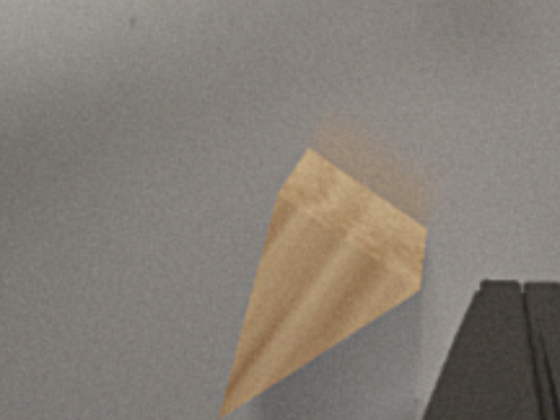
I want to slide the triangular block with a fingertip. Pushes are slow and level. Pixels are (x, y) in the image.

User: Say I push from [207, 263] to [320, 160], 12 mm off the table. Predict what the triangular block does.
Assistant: It slides, and turns clockwise by about 20° (seen from above).
